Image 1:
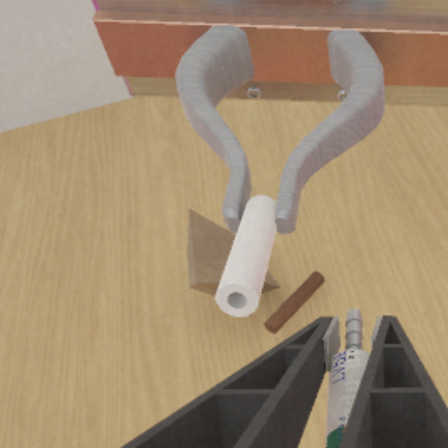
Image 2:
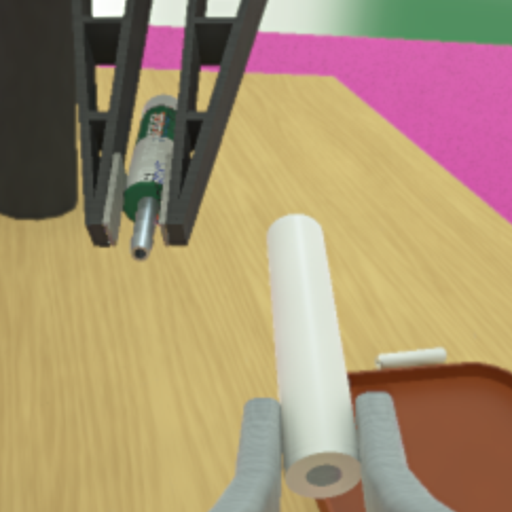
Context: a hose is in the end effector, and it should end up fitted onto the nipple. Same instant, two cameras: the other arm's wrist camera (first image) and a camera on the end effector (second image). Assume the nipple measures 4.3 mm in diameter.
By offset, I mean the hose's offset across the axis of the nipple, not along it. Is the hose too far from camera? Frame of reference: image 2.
No

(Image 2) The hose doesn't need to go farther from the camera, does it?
Yes, it does.

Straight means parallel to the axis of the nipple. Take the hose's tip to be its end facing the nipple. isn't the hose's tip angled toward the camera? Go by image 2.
yes

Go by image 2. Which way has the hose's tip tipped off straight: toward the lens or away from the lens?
Toward the lens, by 7°.

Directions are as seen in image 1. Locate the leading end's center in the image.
[237, 300]

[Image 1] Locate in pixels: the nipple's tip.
[354, 313]

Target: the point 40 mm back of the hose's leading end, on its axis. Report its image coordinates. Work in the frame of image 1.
[258, 225]

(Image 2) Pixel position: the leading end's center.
[294, 235]

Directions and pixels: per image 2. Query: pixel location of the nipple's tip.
[140, 253]

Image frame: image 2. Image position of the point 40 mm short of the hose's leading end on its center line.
[316, 413]

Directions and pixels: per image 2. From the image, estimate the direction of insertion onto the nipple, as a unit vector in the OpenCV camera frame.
[-0.11, -0.53, 0.84]

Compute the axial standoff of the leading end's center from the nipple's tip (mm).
3 mm

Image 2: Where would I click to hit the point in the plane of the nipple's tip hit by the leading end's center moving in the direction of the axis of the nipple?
[293, 228]

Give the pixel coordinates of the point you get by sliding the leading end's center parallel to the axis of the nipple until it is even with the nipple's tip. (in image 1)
[235, 307]

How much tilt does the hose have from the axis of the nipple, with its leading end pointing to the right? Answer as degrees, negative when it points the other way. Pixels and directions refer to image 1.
-2

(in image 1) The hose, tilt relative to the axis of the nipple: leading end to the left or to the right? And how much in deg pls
Left, 2 deg
